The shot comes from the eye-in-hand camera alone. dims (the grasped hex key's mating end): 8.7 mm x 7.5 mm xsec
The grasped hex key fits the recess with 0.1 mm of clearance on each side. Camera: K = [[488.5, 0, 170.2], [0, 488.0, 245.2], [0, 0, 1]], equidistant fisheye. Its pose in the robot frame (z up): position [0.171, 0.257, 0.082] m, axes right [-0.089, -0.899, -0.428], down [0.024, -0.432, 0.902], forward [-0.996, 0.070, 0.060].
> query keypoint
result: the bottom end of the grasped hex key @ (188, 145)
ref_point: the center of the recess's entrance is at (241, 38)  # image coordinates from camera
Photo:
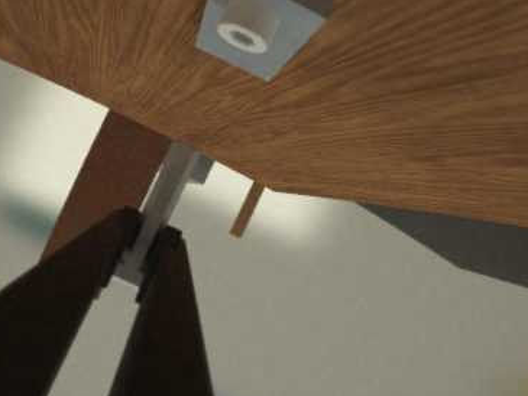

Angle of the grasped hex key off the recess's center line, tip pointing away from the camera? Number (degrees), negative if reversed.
-5
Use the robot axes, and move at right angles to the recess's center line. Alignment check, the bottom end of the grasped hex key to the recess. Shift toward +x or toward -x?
-x
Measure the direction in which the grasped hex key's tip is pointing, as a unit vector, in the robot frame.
[0.08, -0.01, -1.00]
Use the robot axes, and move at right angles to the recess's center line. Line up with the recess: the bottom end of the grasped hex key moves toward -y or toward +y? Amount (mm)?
0.2 mm +y
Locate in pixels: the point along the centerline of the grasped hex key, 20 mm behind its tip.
(160, 205)
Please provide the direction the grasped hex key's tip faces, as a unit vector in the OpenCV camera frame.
[0.43, -0.89, -0.14]
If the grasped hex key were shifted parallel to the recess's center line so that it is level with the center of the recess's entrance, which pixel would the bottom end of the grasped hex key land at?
(242, 34)
